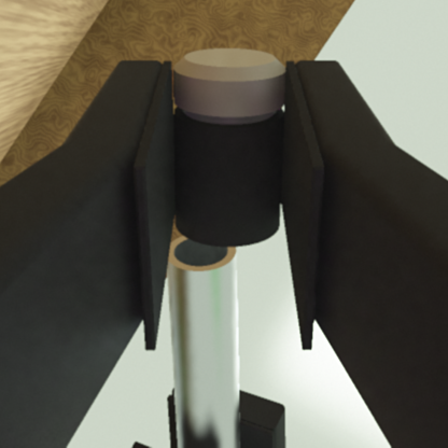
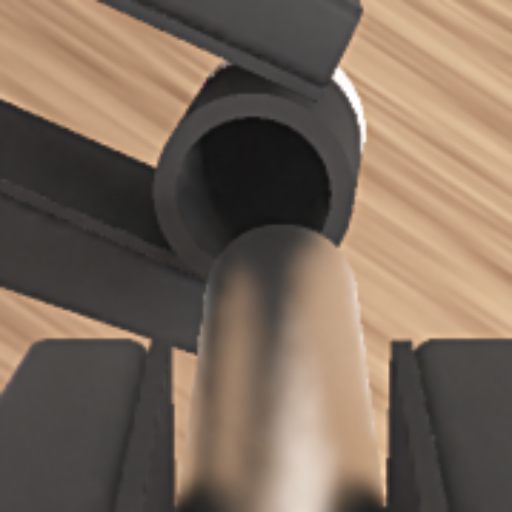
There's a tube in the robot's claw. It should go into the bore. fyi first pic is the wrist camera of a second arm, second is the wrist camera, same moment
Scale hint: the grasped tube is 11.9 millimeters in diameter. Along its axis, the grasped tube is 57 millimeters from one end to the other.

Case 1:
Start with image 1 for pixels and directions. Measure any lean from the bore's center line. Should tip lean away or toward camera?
away
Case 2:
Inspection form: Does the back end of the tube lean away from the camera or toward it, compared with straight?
The back end leans 4° away from the camera.
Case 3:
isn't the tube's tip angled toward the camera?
yes
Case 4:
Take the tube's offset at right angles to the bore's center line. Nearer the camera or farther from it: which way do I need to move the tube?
Nearer the camera.
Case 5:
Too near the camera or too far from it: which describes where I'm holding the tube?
Too far from it.
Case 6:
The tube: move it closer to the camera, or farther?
Closer
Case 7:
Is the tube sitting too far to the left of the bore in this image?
Yes
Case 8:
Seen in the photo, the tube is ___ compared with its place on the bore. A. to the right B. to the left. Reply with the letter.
B
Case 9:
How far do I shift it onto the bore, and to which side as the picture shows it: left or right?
4 mm to the right
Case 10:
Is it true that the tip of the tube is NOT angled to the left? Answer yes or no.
no
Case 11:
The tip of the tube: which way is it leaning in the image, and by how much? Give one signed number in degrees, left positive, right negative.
2°
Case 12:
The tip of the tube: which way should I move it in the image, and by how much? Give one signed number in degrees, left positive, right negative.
-2°
